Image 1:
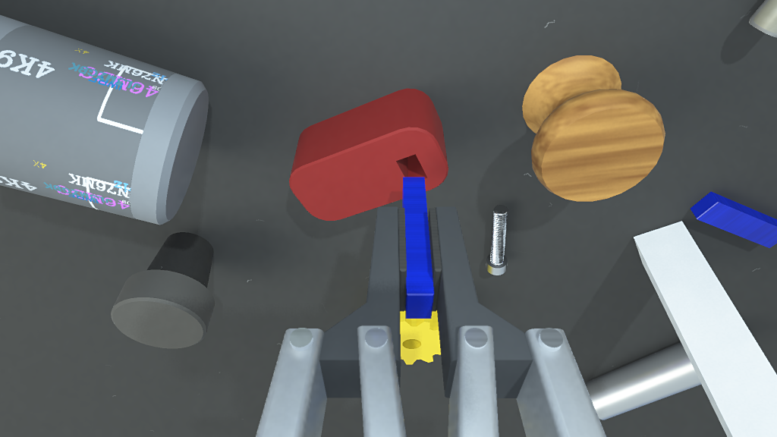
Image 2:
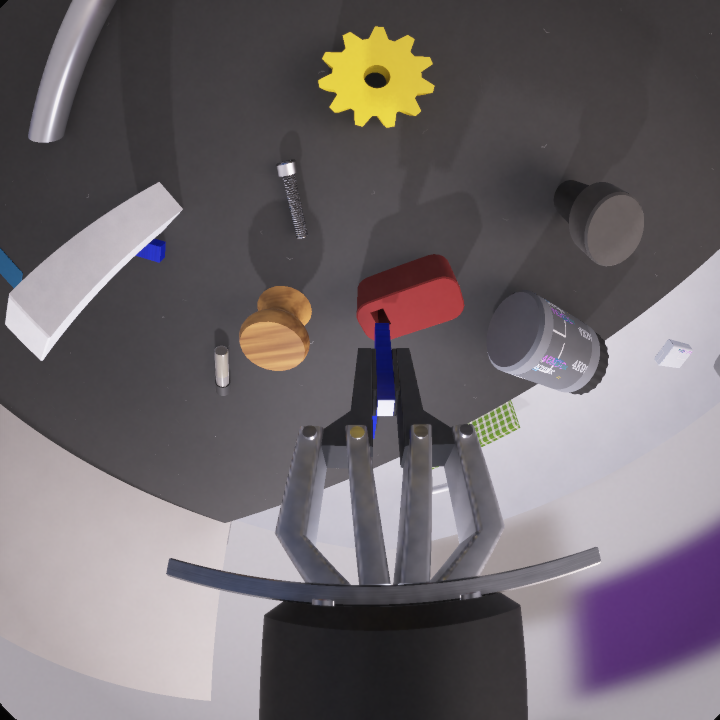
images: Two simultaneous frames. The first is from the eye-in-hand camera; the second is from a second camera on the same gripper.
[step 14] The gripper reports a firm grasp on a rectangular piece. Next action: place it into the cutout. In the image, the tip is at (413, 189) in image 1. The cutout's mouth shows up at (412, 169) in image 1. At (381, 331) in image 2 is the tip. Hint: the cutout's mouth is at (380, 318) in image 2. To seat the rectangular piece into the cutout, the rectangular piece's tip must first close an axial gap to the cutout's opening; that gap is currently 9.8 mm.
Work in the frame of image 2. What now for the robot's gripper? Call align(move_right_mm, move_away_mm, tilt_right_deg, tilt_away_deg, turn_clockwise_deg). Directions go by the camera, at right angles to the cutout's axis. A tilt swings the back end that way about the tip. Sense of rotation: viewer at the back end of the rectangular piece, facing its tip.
align(0.0, 0.0, 0, 0, -24)
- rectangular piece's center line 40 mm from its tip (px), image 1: (418, 295)
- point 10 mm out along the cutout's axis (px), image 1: (413, 189)
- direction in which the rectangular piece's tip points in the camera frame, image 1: [0.00, -0.70, 0.71]
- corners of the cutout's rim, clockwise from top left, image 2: (370, 312), (383, 308), (391, 324), (378, 328)
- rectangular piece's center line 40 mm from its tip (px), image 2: (385, 400)
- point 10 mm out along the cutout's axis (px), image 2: (381, 331)
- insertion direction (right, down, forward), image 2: [0.00, -0.70, 0.71]
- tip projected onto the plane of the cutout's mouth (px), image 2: (380, 318)
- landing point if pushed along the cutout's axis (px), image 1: (412, 169)

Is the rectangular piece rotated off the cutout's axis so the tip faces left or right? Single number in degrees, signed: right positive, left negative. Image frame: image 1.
0
